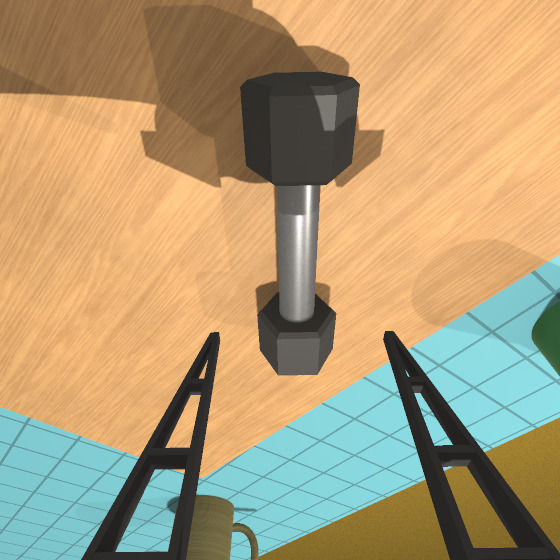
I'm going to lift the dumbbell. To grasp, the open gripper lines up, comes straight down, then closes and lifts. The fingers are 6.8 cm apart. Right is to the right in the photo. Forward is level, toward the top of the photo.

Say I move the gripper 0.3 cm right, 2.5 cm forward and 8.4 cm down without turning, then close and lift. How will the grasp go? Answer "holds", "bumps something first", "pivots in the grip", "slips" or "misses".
pivots in the grip
